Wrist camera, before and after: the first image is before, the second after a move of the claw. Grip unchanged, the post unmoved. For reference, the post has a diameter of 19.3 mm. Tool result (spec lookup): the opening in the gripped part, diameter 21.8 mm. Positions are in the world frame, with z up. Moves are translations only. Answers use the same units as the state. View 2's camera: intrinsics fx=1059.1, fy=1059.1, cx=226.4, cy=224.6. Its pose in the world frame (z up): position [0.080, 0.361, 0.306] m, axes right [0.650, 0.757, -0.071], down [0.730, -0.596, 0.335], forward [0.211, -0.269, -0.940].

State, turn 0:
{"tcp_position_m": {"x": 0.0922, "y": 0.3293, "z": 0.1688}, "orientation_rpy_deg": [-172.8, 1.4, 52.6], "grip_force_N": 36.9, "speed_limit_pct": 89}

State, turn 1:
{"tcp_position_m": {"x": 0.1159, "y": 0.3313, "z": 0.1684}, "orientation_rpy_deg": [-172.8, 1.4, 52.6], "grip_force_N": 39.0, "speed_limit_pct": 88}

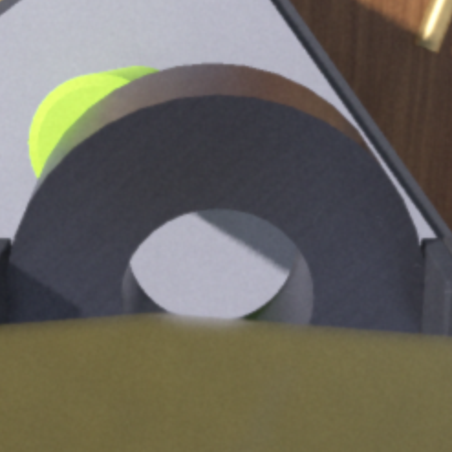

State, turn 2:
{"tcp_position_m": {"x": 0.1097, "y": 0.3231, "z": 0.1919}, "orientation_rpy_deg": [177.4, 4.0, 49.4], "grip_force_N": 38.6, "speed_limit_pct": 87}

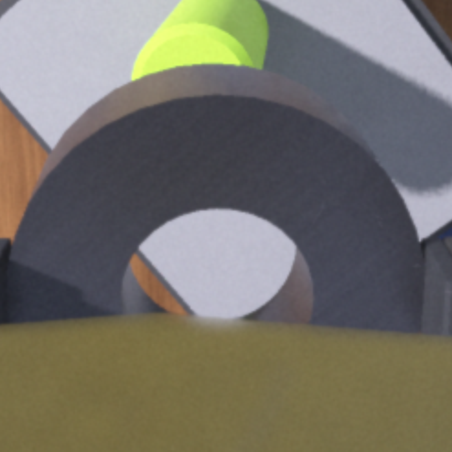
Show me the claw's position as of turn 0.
{"x": 0.0922, "y": 0.3293, "z": 0.1688}
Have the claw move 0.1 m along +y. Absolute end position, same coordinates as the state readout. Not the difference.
{"x": 0.1097, "y": 0.4231, "z": 0.1919}
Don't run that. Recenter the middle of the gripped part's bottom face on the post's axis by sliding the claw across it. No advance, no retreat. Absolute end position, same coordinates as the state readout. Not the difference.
{"x": 0.0957, "y": 0.3280, "z": 0.1919}
